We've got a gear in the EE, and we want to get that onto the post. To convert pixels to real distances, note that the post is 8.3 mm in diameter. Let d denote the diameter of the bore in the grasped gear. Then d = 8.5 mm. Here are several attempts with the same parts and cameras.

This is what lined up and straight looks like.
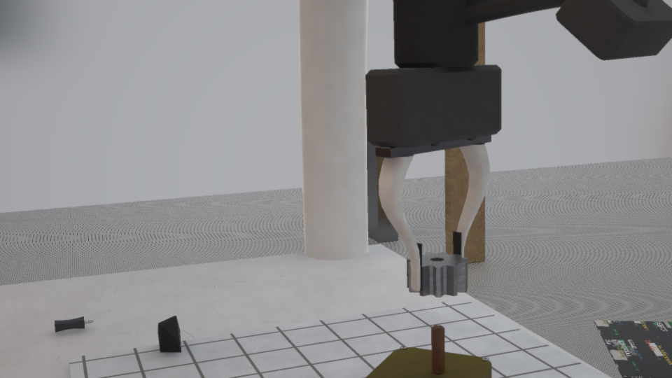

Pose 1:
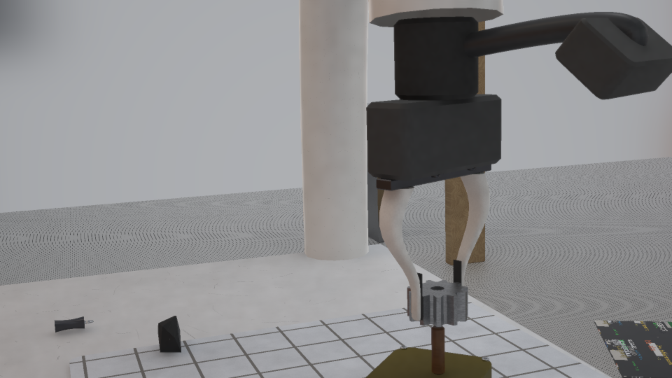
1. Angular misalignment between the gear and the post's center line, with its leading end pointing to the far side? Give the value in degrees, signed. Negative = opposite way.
0
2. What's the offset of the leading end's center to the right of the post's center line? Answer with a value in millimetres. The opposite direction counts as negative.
0
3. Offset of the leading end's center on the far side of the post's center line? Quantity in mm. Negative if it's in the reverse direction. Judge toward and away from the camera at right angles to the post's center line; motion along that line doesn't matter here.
0
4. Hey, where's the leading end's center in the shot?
[437, 316]

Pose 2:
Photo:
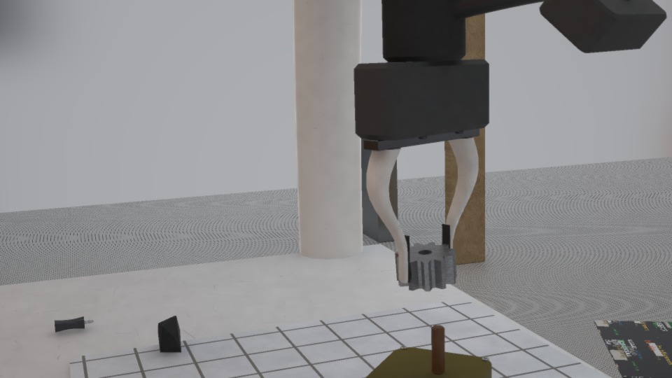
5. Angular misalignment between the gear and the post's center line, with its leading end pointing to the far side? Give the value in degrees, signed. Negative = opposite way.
6
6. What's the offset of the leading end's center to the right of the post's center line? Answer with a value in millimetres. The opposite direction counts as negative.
-6
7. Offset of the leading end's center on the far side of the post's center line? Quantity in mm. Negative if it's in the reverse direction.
6
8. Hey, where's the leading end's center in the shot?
[426, 279]

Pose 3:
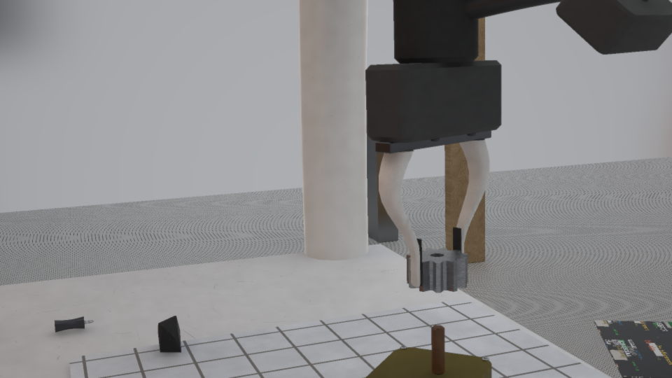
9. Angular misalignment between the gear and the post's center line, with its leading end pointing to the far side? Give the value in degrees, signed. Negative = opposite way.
0
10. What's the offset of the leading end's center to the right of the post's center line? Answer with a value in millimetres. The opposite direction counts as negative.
0
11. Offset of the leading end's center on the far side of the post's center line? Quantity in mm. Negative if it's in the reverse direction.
0
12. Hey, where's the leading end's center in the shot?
[437, 284]

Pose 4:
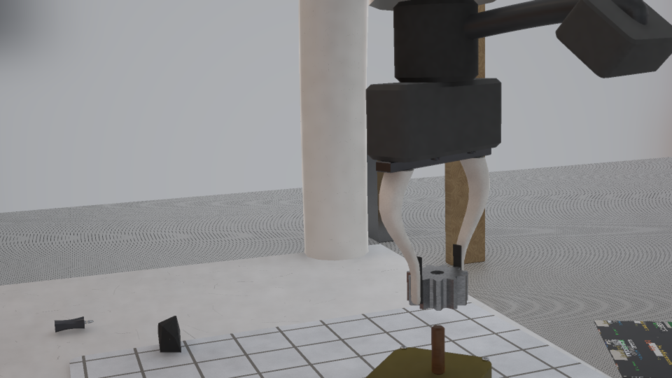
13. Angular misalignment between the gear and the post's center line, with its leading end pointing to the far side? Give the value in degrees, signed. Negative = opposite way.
0
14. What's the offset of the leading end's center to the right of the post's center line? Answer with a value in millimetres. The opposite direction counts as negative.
0
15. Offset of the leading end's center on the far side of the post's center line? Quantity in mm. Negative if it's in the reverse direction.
0
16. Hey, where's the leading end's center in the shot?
[437, 301]
